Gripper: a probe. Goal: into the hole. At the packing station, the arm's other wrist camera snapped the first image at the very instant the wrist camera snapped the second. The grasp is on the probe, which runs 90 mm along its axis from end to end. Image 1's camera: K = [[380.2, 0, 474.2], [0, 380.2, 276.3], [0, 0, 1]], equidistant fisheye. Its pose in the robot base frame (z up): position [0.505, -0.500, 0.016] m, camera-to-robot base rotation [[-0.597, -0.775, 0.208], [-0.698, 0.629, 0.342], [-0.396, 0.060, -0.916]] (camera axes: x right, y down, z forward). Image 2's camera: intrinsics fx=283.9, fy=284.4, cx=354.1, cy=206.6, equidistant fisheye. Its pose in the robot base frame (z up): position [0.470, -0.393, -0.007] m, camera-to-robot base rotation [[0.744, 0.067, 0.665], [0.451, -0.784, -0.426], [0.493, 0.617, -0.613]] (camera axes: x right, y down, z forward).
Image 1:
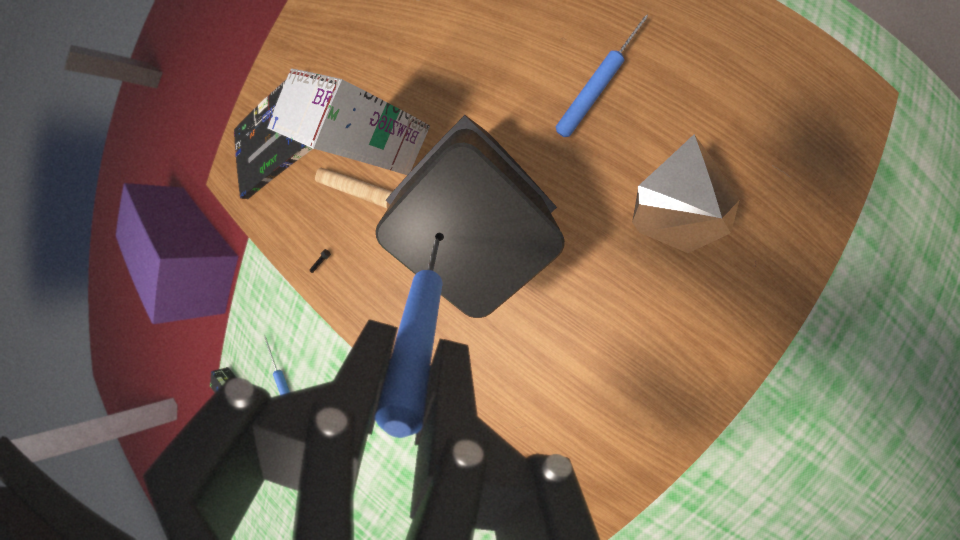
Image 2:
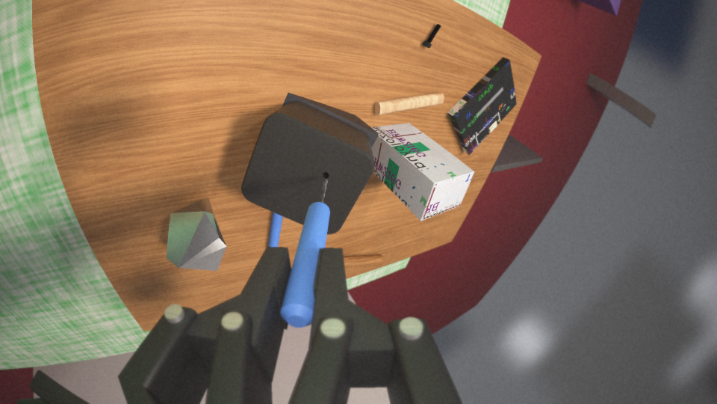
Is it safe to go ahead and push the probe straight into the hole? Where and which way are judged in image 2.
Not yet. Move the probe 0.7 mm left. Then slide it straight in.
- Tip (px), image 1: (437, 238)
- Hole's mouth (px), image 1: (439, 236)
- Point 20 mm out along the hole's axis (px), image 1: (434, 258)
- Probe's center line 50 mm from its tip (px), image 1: (421, 311)
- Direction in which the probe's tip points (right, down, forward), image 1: [0.00, -0.48, 0.88]
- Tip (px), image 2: (326, 178)
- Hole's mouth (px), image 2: (325, 175)
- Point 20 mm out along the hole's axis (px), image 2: (321, 191)
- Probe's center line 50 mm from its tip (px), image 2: (314, 233)
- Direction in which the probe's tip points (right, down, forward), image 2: [0.00, -0.48, 0.88]
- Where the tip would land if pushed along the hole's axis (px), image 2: (326, 176)
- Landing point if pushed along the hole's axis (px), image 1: (438, 235)
